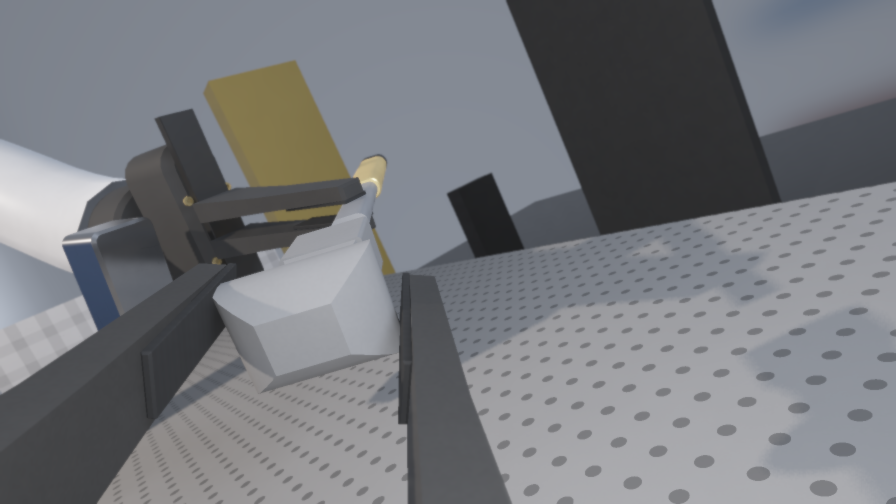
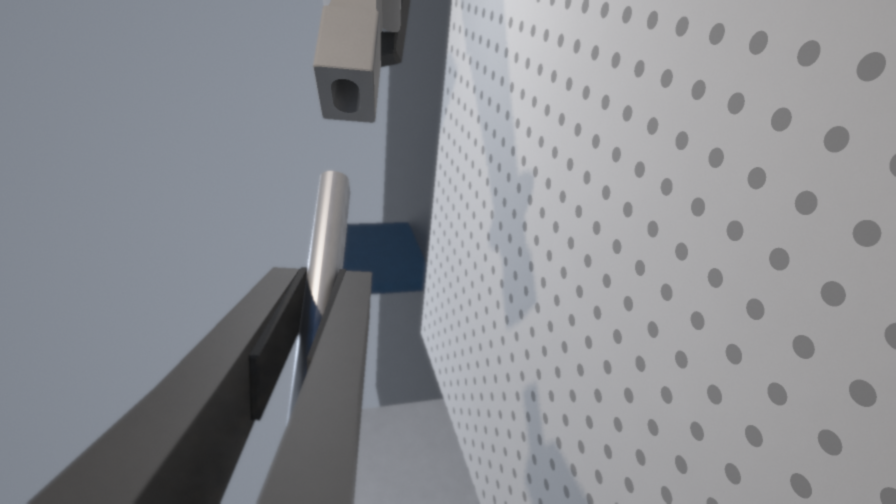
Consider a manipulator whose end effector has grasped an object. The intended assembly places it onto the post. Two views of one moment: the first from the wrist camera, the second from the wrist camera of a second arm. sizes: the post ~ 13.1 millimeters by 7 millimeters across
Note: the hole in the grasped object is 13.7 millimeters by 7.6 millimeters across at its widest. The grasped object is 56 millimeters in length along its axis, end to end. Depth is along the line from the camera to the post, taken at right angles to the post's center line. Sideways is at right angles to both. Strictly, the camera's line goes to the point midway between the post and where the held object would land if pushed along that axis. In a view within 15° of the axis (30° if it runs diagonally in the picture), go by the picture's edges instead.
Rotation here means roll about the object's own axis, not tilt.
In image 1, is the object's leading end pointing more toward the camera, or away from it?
away

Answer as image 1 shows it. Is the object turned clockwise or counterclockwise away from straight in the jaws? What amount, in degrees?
21.2° counterclockwise

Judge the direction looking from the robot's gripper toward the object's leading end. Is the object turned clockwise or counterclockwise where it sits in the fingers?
counterclockwise

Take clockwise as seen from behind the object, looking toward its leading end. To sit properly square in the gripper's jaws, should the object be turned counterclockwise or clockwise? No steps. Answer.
clockwise

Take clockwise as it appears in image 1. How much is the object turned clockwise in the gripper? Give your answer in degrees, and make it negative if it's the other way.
-21.2
